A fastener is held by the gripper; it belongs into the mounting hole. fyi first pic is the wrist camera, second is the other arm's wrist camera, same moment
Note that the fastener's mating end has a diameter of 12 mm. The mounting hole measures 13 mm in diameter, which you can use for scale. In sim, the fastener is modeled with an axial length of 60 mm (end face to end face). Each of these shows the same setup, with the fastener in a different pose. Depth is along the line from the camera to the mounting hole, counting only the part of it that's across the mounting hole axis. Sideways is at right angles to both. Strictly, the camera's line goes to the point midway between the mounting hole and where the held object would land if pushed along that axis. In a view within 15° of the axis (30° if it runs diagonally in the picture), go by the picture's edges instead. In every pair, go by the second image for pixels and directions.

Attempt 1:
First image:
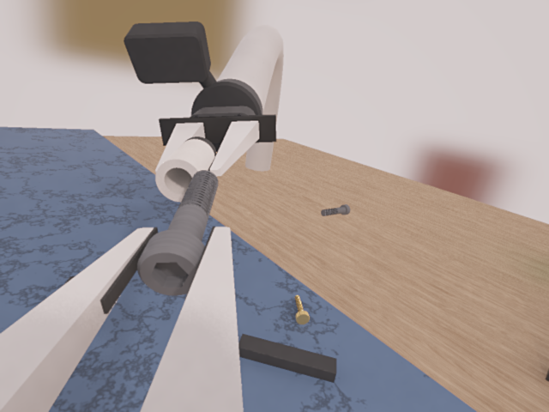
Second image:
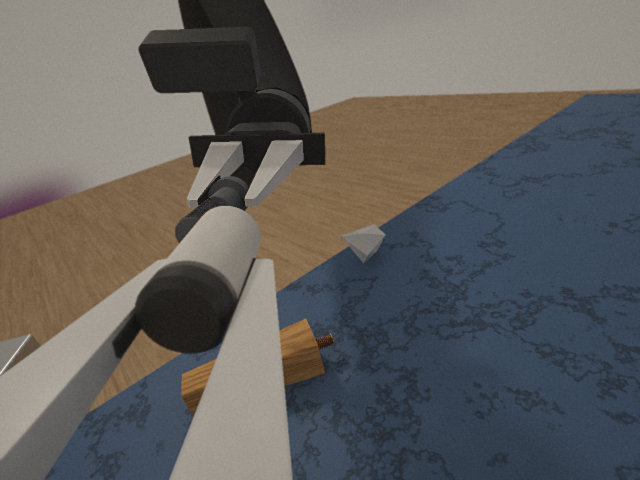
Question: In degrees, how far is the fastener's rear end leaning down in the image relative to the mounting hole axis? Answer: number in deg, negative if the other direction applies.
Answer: +5
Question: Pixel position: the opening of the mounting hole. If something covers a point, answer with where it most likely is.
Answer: (229, 235)

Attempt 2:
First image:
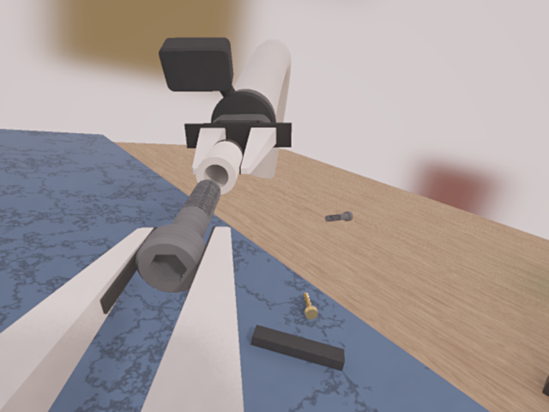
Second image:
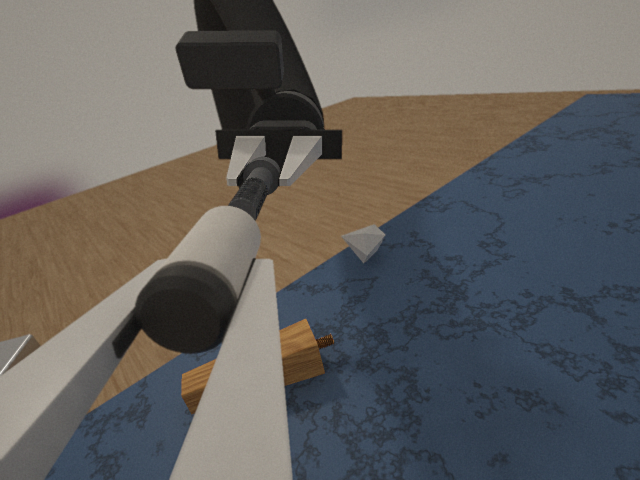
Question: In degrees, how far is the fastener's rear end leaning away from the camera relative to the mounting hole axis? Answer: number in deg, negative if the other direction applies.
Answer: 0
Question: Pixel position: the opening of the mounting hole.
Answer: (229, 235)

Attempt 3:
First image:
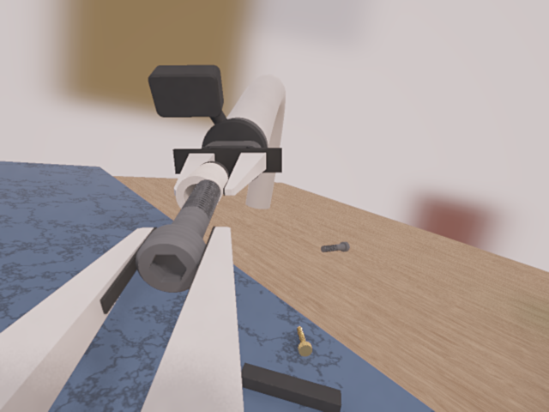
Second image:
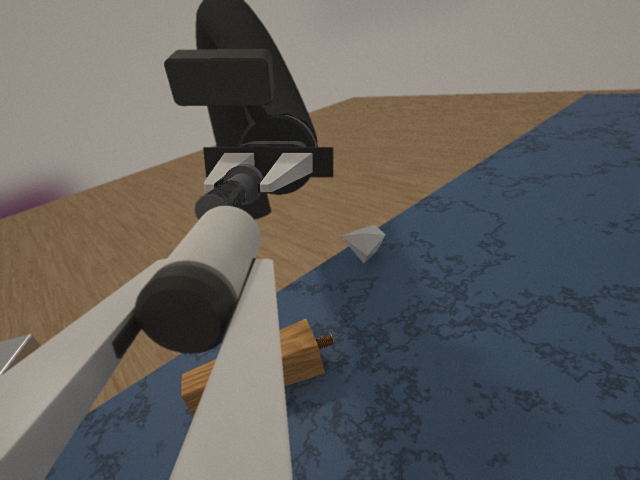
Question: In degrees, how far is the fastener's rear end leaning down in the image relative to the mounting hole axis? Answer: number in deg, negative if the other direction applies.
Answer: +6
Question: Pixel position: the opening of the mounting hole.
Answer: (229, 235)

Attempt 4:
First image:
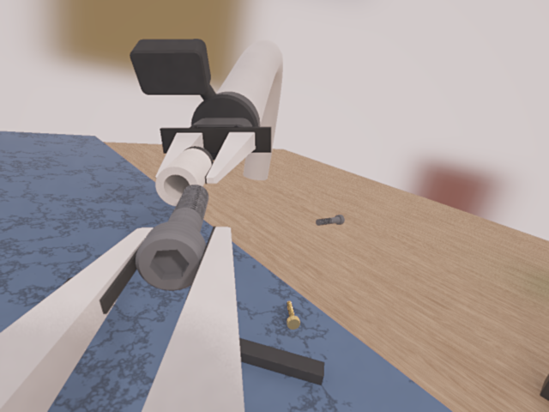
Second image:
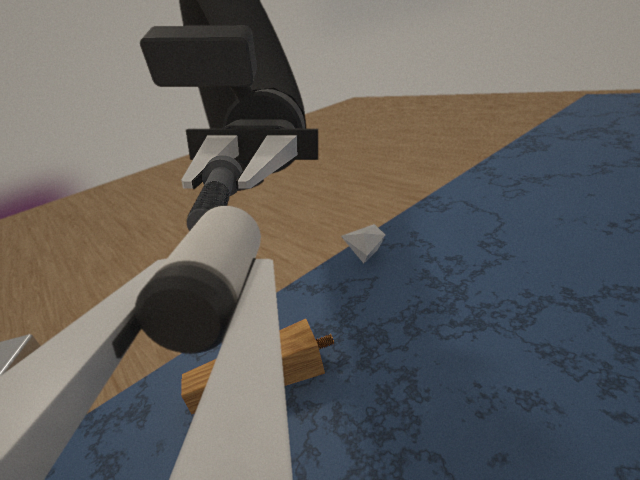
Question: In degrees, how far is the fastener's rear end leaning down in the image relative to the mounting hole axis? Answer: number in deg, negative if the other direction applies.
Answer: -3
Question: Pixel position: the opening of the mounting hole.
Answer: (229, 235)
